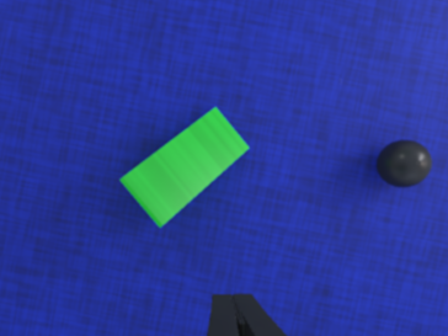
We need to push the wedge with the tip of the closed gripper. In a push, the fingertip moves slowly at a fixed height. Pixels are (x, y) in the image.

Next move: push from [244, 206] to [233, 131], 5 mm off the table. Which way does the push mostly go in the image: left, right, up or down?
up

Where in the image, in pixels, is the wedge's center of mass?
[176, 174]

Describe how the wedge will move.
It slides, and turns counterclockwise by about 25° (seen from above).
